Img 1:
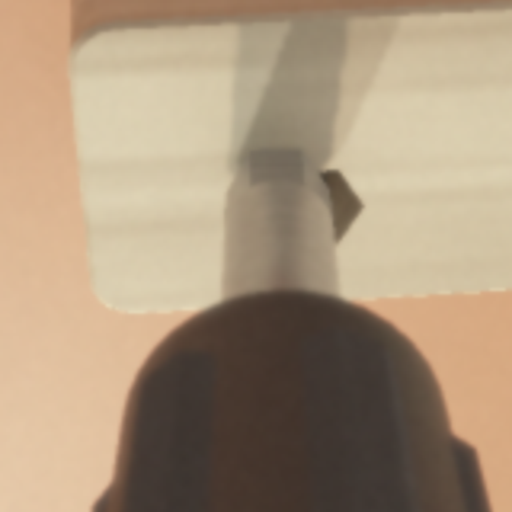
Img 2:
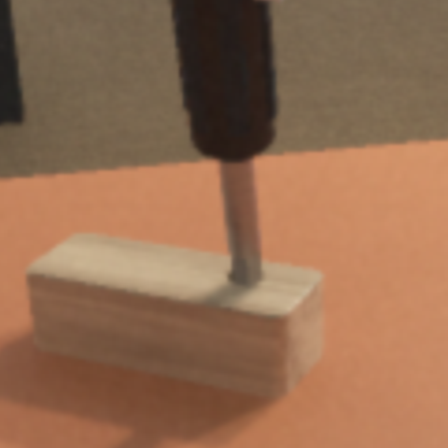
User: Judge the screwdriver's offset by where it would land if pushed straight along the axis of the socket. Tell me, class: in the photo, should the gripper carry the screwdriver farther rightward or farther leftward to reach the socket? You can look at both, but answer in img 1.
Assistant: It should carry it farther rightward.

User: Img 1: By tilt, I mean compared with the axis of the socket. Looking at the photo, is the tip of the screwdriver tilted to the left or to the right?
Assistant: To the right.

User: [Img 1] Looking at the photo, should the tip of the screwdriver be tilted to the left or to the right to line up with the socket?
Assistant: To the left.

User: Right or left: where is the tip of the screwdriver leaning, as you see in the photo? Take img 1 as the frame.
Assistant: right

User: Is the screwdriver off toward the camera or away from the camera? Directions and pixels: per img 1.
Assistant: toward the camera

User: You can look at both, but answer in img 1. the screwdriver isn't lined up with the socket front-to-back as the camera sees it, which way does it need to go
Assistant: back, away from the camera

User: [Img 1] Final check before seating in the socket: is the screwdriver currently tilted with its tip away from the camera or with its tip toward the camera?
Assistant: It is tilted with its tip 14° away from the camera.

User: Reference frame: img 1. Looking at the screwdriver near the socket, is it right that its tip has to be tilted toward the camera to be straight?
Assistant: Yes
